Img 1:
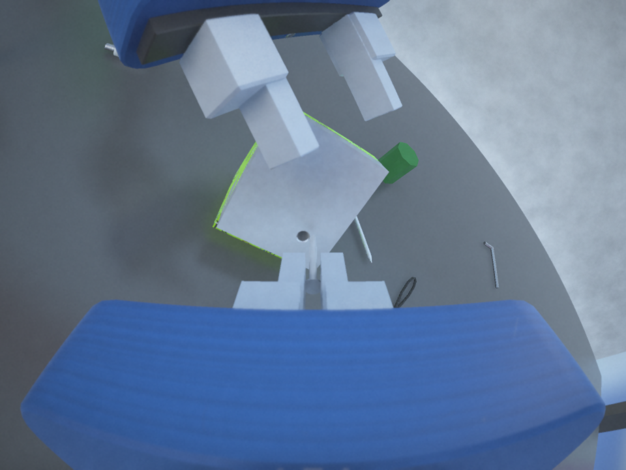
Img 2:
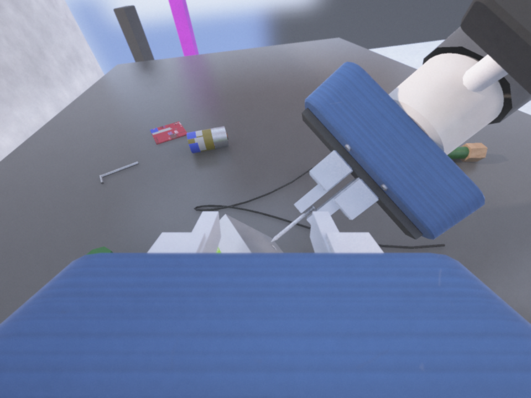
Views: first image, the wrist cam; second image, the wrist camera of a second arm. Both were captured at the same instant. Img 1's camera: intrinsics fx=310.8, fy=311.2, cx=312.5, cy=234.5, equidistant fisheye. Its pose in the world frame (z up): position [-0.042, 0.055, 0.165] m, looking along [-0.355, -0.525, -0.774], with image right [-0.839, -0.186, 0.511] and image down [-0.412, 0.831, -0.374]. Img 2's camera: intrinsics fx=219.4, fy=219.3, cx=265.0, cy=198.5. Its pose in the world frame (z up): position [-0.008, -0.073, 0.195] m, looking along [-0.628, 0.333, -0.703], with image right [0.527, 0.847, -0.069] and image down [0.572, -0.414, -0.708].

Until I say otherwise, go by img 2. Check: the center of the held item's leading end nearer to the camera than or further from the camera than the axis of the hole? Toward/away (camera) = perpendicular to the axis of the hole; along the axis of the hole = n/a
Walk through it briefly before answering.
Img 2: tip at (270, 242), hole at (273, 247)
Img 1: tip at (312, 234), hole at (303, 236)
Let g be the gap along the axis, d the offset away from img 2's camera, and s the offset to the right in img 2
s ≈ -4.7 mm
In img 2 it looks 1.4 mm out along the axis: 0.98 g + 0.21 d = 1.4
In img 1 it looks -0.2 mm out along the axis: 0.52 g + 0.84 d - 0.14 s = -0.2
Solving: g = 1.9 mm, d = -2.2 mm
Answer: Nearer
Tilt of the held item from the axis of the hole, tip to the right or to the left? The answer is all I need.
Left
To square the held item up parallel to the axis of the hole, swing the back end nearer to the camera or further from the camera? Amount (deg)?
Further, 5°
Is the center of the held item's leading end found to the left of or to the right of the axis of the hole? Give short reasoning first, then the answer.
Tip at (270, 242), hole at (273, 247)
Gap along the axis ≈ 1.9 mm
Pushed straight in, it lands at (269, 243)
Its miss has a component of 5.9 px to the left
Scale that way ≈ 1.26 px/mm
Offset = 5.9 / 1.26 = 4.7 mm
Answer: Left
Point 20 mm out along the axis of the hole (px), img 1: (306, 259)
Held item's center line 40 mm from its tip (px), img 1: (312, 280)
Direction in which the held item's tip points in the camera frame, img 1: [0.00, -0.43, 0.90]
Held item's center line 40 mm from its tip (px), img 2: (309, 210)
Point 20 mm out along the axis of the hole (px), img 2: (291, 229)
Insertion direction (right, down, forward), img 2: [-0.69, 0.72, 0.08]
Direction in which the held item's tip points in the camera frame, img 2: [-0.74, 0.64, 0.19]
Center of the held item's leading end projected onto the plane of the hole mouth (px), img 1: (312, 232)
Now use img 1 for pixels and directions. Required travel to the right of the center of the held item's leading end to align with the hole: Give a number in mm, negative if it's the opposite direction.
-5.0
